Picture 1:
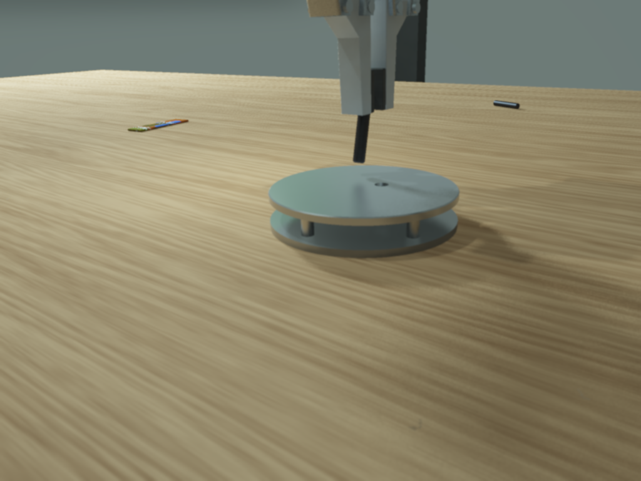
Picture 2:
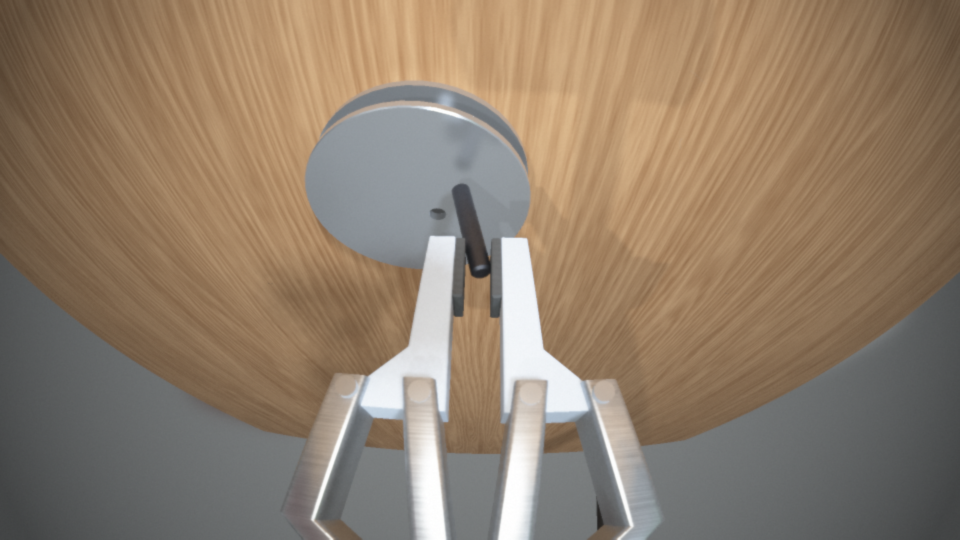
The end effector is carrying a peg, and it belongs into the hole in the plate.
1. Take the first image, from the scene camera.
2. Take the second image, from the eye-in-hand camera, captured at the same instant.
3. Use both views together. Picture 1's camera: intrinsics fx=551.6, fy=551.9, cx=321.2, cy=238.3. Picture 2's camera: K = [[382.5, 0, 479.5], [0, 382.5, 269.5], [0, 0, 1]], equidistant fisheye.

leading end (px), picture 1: [358, 162]
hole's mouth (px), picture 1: [381, 184]
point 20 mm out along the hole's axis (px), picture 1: [382, 136]
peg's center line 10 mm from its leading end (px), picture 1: [361, 140]
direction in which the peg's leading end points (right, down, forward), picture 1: [-0.10, 0.98, 0.18]
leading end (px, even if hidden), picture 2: [460, 189]
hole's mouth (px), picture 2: [437, 214]
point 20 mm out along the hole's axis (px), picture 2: [432, 261]
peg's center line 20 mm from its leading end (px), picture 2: [473, 239]
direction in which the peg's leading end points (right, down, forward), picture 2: [-0.20, -0.81, 0.56]
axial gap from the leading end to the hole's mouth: 5 mm
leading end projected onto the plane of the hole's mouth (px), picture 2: [461, 177]
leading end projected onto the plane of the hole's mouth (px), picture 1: [358, 174]
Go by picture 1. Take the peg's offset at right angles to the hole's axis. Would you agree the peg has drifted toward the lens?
No
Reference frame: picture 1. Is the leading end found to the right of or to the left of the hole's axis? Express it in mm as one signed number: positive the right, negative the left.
-10
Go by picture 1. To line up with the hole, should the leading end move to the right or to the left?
right
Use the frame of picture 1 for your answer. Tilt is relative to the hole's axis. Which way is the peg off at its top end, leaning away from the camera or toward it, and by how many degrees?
Away from the camera, 10.9°
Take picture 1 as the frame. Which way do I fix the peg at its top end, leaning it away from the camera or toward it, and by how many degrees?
Toward the camera, 10.9°
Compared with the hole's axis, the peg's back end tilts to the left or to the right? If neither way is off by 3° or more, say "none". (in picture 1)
right
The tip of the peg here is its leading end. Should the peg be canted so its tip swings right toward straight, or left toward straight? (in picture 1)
Right
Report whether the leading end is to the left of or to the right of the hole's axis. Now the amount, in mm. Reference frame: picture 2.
6 mm right
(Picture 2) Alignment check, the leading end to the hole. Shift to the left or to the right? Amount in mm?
6 mm left
